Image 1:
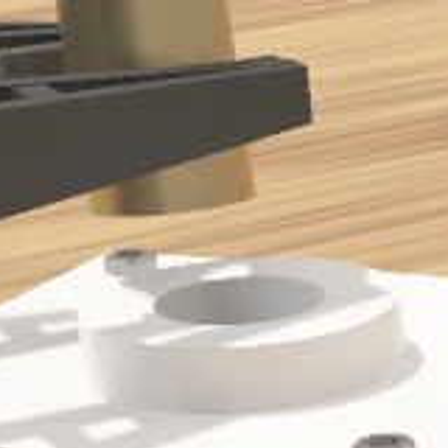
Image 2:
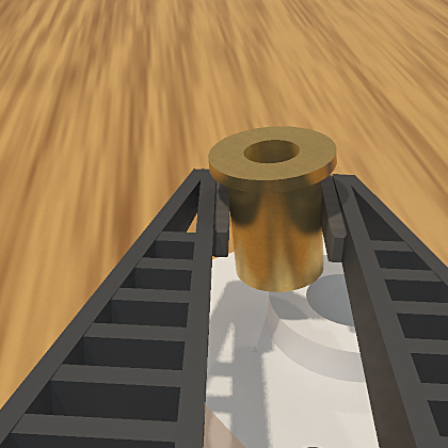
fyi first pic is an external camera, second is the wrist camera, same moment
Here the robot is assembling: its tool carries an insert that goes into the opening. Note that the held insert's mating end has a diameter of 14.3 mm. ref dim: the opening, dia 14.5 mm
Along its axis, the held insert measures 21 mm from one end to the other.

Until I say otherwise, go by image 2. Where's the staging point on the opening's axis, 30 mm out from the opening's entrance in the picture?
[373, 132]

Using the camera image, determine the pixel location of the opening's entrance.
[350, 299]

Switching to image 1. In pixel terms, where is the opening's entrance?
[240, 300]

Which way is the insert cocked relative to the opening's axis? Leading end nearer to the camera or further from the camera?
Nearer

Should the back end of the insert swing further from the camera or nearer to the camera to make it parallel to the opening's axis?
Nearer

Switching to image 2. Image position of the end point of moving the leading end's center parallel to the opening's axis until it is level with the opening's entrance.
[276, 296]

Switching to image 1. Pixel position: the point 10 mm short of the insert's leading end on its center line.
[155, 88]

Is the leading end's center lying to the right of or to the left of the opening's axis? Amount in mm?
5 mm left

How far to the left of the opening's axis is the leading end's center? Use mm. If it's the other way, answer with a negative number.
5

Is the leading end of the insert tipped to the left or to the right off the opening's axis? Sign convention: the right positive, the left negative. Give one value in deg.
2

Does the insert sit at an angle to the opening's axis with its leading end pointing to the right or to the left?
Right

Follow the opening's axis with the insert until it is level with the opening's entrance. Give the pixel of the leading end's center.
[181, 269]

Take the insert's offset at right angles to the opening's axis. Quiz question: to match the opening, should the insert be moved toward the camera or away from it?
Toward it

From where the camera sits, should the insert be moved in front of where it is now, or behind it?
in front

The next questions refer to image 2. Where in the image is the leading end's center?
[279, 266]

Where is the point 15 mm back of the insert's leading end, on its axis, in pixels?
[273, 184]

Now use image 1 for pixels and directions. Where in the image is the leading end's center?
[173, 203]

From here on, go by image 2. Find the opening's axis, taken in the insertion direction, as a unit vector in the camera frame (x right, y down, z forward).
[-0.02, 0.89, 0.45]

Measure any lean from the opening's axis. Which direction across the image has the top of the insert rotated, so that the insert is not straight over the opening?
Left

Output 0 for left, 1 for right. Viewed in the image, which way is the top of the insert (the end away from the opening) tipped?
0
